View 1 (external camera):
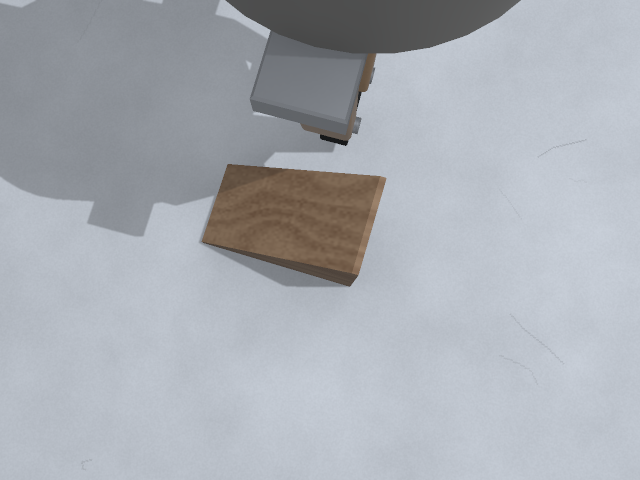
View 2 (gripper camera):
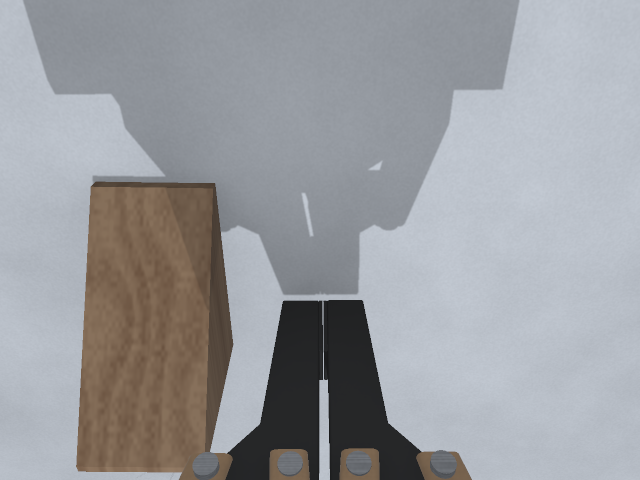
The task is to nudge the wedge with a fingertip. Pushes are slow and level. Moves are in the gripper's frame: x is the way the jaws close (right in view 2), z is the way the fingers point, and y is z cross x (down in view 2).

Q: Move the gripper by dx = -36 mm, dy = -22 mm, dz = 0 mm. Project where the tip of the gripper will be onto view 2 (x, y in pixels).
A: (177, 247)

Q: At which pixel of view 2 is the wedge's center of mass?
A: (161, 329)

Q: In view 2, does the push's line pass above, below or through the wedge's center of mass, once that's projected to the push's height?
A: Above it

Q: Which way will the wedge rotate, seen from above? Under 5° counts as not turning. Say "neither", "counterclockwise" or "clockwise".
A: counterclockwise
